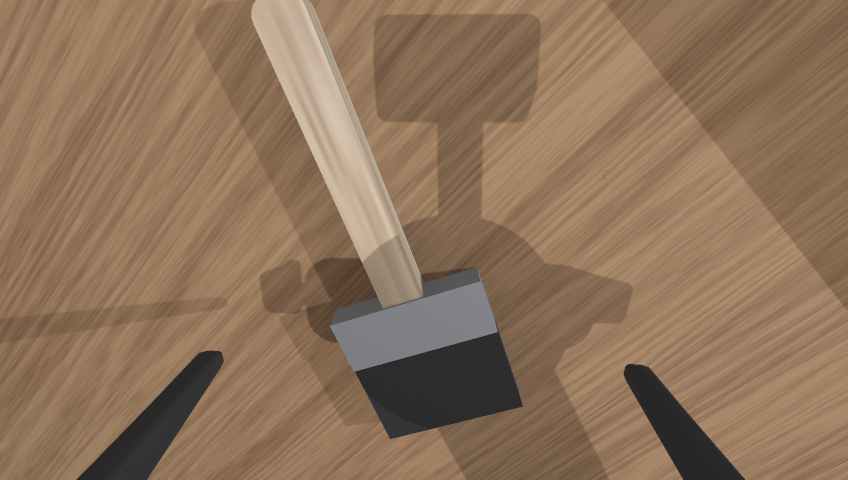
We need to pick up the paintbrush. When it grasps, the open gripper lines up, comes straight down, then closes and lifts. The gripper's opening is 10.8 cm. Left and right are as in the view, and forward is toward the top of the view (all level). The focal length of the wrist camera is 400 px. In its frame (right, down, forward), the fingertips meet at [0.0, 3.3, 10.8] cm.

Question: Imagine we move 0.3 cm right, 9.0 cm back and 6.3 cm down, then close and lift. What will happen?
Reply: A finger catches its edge, and pushes it aside.

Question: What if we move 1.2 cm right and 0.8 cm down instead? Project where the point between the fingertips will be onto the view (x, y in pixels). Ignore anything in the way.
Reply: [466, 344]

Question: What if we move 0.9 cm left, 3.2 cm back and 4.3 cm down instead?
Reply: [401, 356]

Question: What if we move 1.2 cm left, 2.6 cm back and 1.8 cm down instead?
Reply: [389, 388]

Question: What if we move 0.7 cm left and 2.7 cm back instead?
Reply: [400, 435]

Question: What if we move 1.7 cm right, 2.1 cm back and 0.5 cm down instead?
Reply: [479, 411]
